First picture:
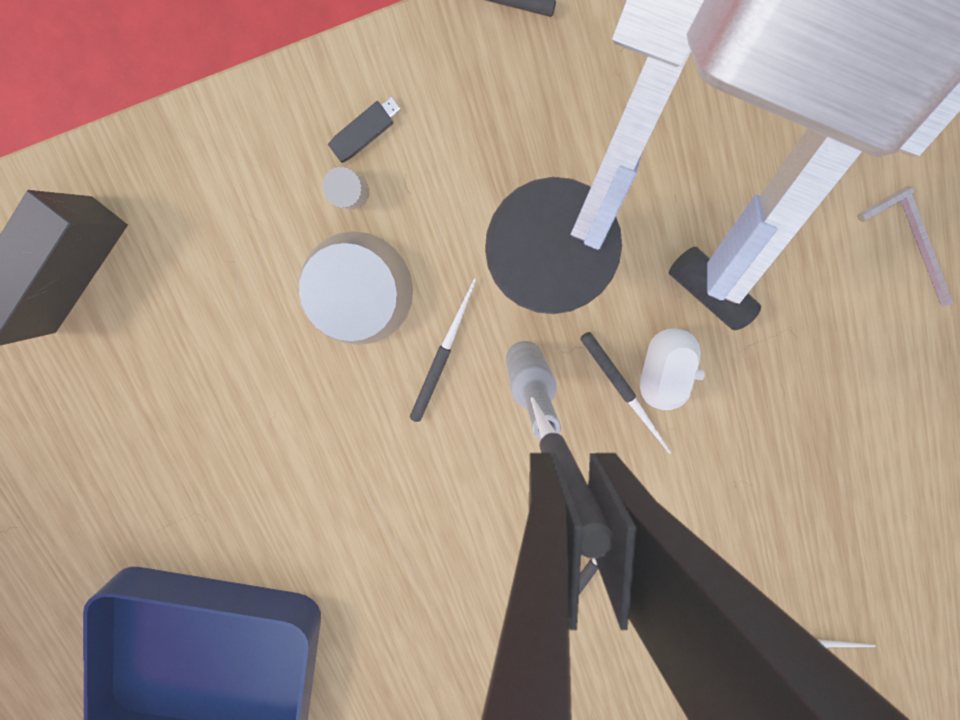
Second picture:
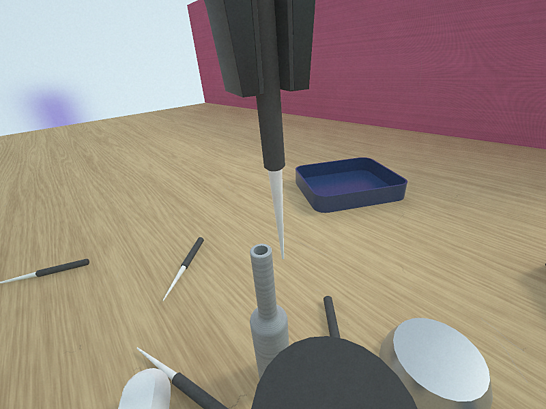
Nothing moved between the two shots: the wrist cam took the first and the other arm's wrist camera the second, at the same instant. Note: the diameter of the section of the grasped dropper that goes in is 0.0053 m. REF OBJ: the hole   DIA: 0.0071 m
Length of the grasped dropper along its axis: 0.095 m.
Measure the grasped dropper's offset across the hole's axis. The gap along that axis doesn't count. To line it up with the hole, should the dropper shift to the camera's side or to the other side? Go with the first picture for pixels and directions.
the other side
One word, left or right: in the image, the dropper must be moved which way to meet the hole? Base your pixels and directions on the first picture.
right
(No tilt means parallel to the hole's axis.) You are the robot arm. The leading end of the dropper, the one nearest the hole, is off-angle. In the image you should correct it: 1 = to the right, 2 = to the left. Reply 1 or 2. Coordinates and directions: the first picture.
1
